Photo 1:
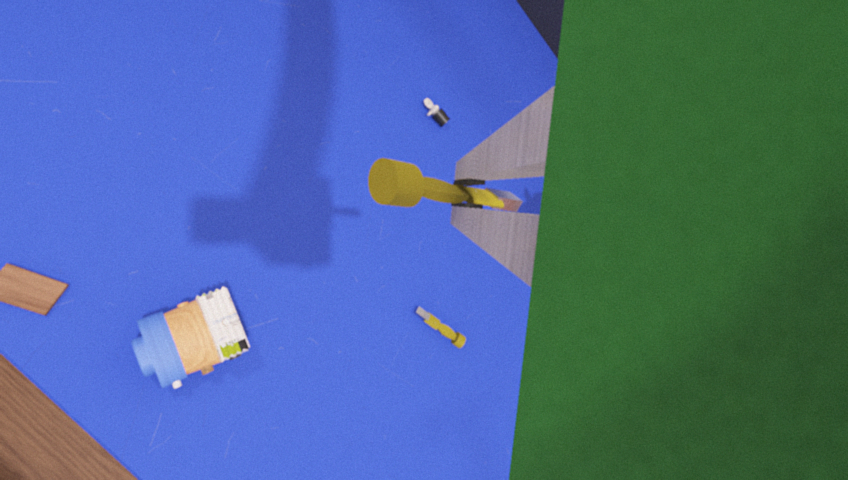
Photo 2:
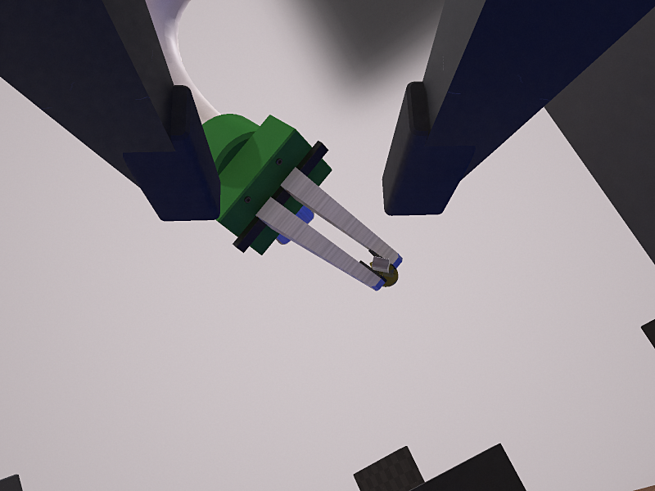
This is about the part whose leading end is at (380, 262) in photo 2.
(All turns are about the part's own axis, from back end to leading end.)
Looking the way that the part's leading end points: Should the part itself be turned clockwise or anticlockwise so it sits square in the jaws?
Anticlockwise
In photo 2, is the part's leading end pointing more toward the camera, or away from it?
Toward
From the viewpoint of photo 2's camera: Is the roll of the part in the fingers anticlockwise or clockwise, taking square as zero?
Anticlockwise
